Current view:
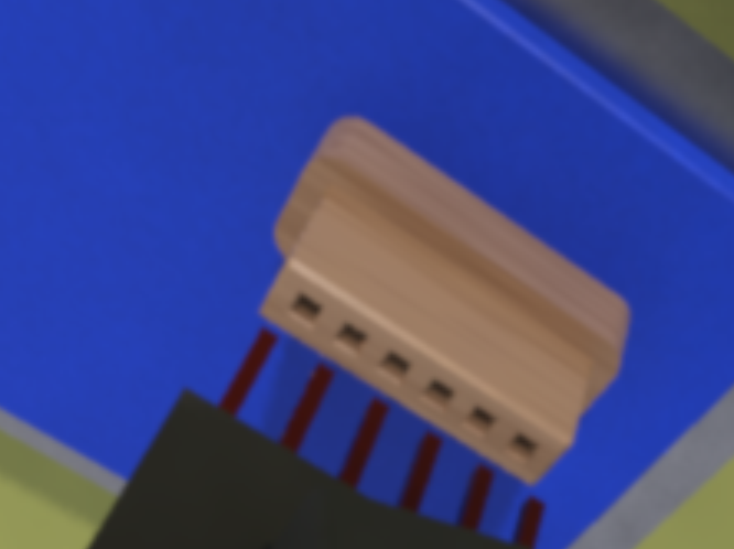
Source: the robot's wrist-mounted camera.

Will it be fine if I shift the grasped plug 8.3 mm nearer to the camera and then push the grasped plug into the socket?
No. That move goes the wrong way. Shift the grasped plug 8.3 mm further from the camera. Then slide it straight in.
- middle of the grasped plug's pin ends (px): (404, 424)
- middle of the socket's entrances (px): (416, 381)
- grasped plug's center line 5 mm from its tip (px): (383, 479)
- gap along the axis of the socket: 14.7 mm
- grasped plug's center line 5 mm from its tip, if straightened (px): (382, 481)
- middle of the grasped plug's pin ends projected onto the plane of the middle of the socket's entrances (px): (460, 283)
